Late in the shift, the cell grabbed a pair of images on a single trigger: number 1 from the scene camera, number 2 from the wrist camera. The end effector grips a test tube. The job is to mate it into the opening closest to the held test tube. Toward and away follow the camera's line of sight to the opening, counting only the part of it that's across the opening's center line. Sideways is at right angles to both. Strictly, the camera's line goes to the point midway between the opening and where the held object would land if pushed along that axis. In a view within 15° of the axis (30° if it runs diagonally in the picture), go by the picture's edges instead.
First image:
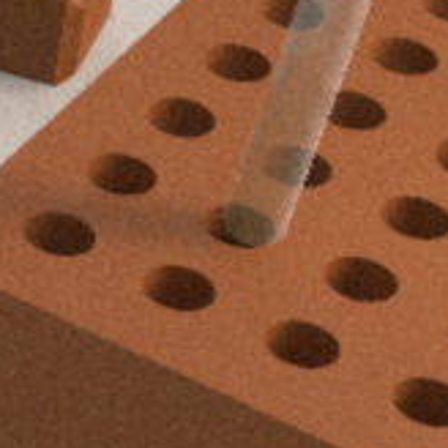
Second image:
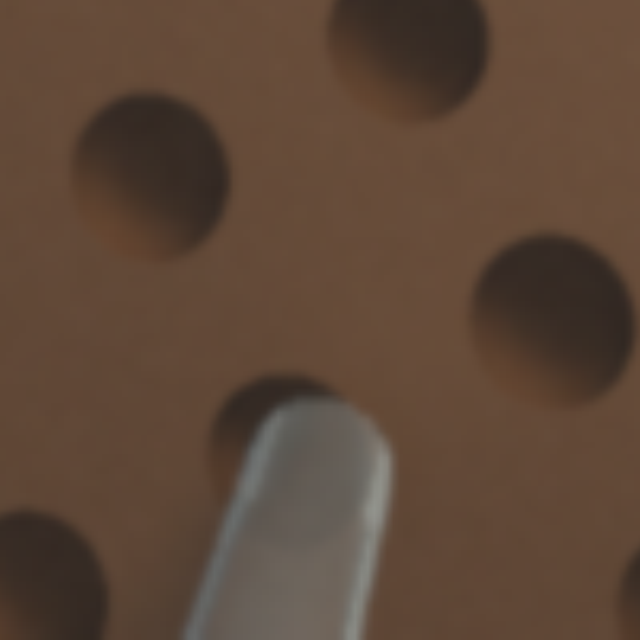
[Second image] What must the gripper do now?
Tilt the test tube's back end 5° to the left and 5° away from the viewer, pivoting on its tip. Move the test tube 1.8 mm to the left and 1.3 mm away from the viewer. Then slide it straight in.

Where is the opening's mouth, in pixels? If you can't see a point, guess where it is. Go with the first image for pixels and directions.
x=238, y=225

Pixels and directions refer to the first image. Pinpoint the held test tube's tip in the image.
x=251, y=227

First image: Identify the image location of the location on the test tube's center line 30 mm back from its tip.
x=315, y=54

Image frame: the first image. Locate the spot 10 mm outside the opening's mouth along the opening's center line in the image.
x=251, y=165

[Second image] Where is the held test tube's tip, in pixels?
x=320, y=468

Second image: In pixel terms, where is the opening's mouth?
x=288, y=460

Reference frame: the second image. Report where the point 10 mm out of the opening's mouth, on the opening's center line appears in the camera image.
x=240, y=551

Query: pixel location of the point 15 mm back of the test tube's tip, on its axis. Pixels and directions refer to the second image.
x=283, y=601

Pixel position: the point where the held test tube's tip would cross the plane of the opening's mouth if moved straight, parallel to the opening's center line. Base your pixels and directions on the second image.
x=326, y=457

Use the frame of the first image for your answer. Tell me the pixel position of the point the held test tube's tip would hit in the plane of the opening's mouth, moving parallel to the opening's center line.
x=250, y=234

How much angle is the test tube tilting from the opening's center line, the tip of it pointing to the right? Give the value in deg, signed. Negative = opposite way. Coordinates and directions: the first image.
-6

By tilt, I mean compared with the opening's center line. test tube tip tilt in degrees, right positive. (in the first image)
-6
